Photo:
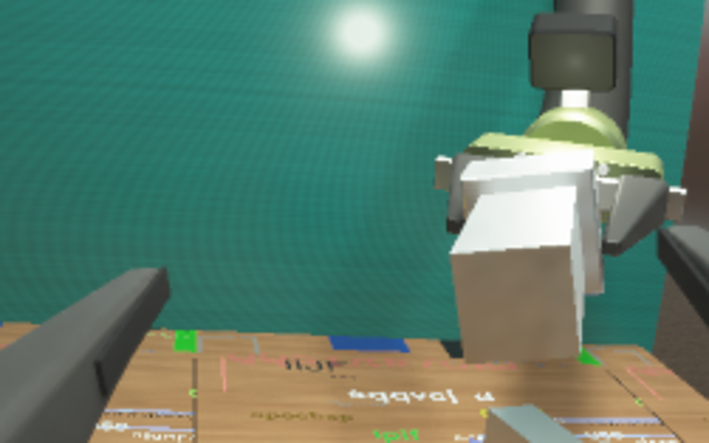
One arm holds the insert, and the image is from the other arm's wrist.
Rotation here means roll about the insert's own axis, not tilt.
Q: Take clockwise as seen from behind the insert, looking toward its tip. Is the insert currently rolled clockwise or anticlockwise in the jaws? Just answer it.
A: Clockwise

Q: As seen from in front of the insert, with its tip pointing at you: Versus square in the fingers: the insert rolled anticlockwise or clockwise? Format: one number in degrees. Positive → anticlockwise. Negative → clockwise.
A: +12

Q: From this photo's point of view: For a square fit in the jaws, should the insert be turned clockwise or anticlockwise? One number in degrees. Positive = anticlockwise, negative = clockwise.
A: -12
